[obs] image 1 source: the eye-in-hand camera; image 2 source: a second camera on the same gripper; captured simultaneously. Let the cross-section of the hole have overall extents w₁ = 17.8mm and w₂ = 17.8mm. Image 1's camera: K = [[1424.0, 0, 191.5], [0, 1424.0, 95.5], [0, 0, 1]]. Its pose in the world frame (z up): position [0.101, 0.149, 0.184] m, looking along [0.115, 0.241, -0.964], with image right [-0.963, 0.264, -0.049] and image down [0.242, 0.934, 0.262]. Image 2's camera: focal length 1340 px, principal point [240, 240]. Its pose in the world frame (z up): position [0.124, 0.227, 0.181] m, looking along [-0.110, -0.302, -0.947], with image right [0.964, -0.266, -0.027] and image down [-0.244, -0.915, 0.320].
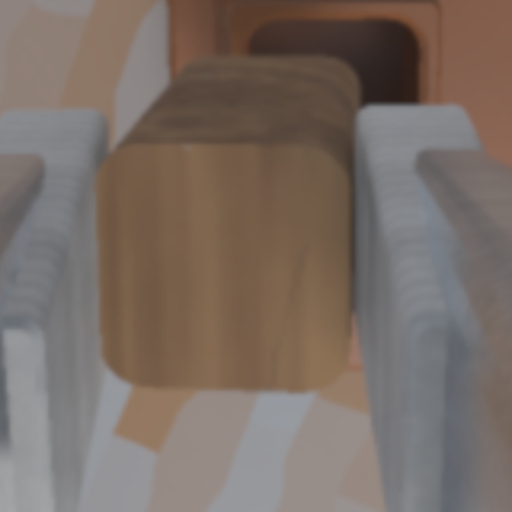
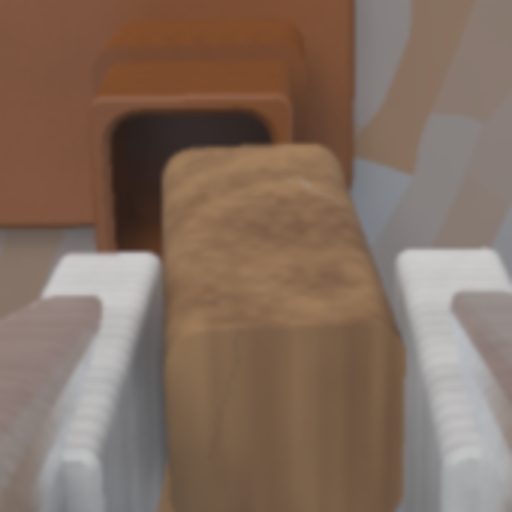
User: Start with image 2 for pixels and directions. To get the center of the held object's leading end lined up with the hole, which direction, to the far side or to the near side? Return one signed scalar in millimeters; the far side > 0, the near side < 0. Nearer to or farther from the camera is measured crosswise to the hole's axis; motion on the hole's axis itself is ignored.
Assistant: +1.5

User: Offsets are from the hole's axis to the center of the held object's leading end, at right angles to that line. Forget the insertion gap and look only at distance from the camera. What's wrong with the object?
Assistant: Too close to the camera.

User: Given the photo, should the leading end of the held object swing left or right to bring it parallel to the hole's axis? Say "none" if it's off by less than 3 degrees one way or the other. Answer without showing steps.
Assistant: right

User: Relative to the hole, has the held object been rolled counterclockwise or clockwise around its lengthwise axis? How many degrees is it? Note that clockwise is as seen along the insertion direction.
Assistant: 0 degrees

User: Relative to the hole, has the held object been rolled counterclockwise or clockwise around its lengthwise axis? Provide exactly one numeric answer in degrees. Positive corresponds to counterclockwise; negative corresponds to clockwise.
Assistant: 0

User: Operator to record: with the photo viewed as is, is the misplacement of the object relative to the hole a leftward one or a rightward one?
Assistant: Rightward

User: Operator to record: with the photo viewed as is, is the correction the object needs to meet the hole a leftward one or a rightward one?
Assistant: Leftward

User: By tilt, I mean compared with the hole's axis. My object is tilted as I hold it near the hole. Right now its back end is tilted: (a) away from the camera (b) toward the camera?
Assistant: a

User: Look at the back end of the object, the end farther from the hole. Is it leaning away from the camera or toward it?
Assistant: Away

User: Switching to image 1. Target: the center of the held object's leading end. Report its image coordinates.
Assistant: [266, 147]

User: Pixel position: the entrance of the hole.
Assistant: [333, 104]

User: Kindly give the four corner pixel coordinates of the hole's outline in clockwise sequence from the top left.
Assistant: [246, 21], [421, 19], [418, 185], [248, 185]

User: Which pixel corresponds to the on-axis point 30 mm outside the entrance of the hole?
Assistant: [350, 200]

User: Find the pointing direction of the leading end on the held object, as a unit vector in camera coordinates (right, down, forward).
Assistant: [0.13, -0.18, 0.97]

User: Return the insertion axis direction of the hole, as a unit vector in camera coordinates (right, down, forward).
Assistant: [0.05, -0.26, 0.96]

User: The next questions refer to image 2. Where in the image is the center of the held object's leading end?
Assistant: [253, 229]

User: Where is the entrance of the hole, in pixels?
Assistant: [192, 195]

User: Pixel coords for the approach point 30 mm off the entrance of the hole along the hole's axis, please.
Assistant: [171, 292]

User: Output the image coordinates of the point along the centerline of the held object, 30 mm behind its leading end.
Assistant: [277, 376]

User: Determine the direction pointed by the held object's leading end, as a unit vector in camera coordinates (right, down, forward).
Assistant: [-0.06, -0.40, 0.92]

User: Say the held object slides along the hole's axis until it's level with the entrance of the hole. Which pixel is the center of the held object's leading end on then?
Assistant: [255, 190]

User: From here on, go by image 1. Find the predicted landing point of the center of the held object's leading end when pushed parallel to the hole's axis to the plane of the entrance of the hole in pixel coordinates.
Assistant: [266, 108]

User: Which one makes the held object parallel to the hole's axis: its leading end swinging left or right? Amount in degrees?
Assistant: left, 4 degrees

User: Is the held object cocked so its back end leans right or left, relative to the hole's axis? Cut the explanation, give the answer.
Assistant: left
